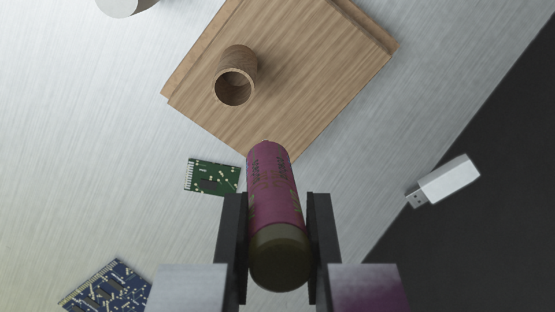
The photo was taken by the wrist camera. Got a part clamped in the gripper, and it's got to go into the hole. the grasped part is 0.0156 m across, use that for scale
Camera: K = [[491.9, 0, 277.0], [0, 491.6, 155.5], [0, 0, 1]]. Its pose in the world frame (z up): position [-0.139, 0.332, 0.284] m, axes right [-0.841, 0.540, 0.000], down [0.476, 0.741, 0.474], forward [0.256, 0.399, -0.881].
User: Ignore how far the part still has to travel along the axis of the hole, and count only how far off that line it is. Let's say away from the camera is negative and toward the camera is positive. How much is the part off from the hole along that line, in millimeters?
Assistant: -6.2 mm

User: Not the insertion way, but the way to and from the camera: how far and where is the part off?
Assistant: 6.2 mm too far from the camera

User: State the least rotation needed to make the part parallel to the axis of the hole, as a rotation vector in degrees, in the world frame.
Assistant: [-3, 7, 0]

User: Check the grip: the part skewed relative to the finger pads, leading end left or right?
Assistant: Left

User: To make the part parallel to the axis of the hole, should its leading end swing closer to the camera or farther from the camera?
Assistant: Closer

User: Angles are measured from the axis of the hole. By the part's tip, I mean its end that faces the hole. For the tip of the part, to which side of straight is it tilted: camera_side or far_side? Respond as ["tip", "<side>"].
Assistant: ["tip", "far_side"]

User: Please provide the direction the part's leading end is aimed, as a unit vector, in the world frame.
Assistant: [0.11, 0.05, -0.99]

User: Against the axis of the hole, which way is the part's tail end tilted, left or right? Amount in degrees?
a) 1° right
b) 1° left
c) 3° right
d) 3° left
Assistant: c

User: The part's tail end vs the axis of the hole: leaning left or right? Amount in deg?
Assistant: Right, 3°

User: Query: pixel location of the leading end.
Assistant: [265, 140]

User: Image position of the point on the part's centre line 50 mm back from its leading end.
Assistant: [272, 199]

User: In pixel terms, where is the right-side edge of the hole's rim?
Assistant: [251, 91]

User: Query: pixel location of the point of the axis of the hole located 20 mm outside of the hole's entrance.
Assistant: [229, 106]

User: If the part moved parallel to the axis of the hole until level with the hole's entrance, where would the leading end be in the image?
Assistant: [266, 106]

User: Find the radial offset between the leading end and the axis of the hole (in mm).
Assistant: 17.4 mm
